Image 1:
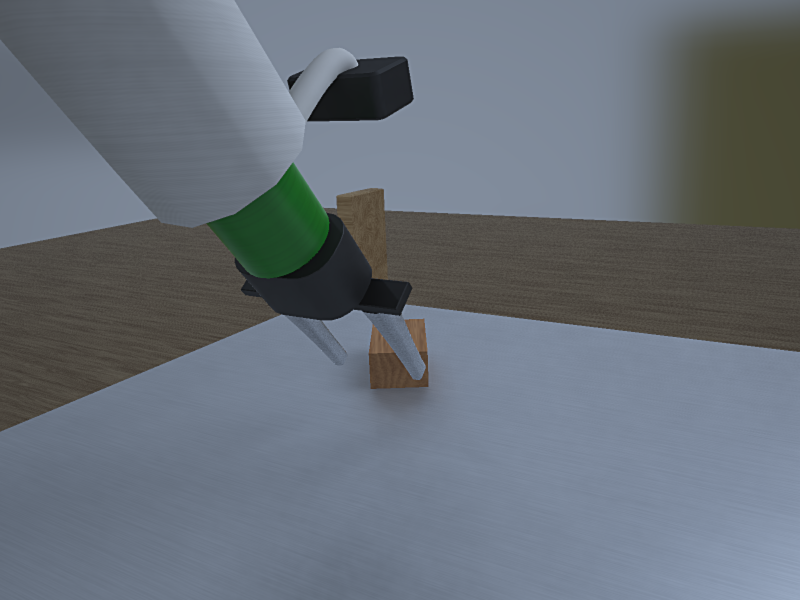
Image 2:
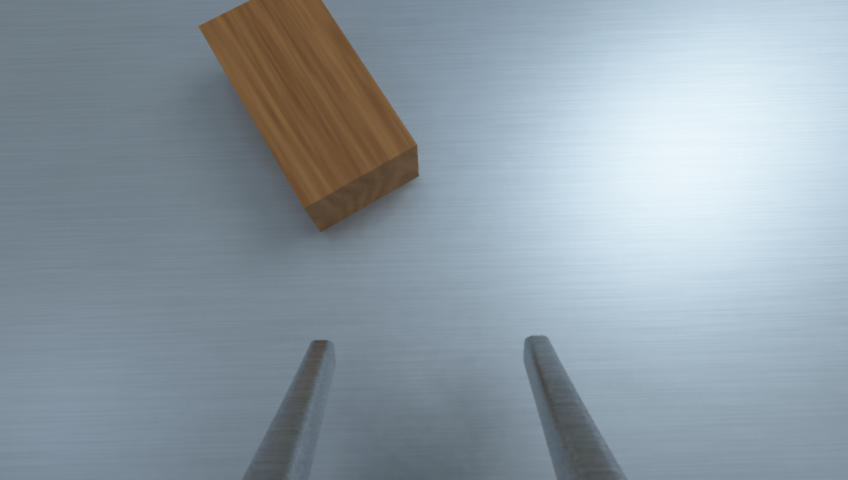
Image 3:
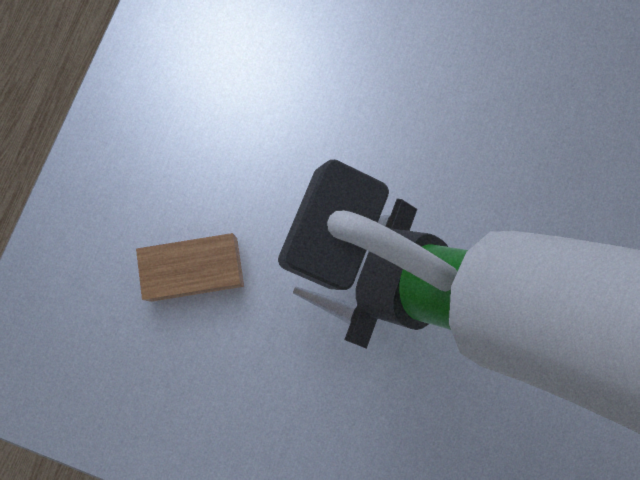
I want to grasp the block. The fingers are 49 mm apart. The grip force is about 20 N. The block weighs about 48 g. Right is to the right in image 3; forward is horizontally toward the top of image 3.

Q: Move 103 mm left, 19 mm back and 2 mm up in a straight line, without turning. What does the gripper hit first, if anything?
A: Nothing
